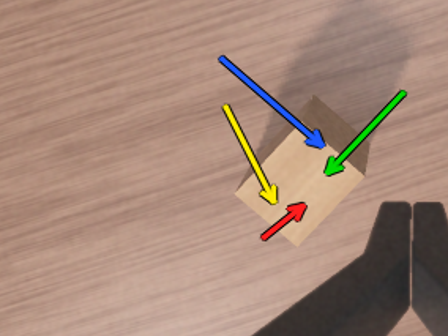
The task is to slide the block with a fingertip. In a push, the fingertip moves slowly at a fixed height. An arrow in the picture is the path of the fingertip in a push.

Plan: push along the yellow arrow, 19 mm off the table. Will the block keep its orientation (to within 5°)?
No
